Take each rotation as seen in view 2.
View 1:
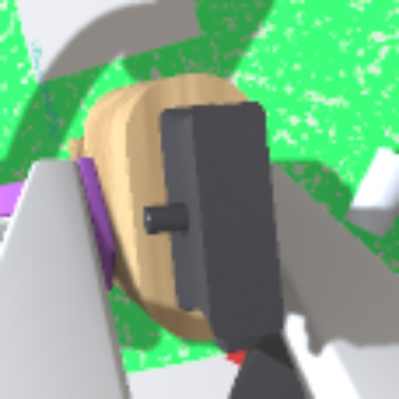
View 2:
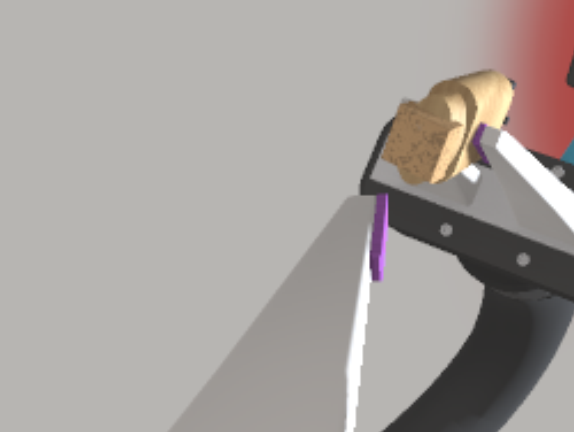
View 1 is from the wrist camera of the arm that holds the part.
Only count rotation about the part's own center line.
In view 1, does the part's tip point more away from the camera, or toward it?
away
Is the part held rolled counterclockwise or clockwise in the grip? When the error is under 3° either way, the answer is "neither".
clockwise
